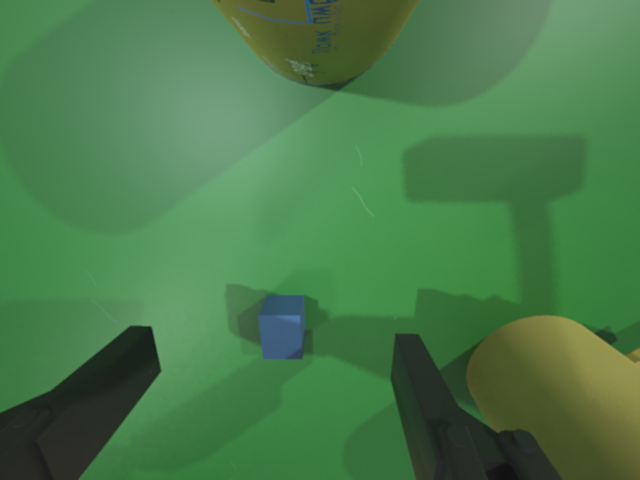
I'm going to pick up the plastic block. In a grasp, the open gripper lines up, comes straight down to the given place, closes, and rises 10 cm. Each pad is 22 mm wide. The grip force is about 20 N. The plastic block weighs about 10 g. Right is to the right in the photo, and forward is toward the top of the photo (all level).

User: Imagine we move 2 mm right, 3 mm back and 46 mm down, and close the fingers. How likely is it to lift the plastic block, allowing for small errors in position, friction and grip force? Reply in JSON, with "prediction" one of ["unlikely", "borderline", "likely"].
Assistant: {"prediction": "likely"}

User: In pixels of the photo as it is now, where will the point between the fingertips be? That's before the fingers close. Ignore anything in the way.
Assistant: (294, 298)

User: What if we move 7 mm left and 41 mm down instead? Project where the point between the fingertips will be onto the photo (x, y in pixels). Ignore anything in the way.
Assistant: (275, 298)

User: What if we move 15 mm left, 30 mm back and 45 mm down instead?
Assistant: (266, 339)
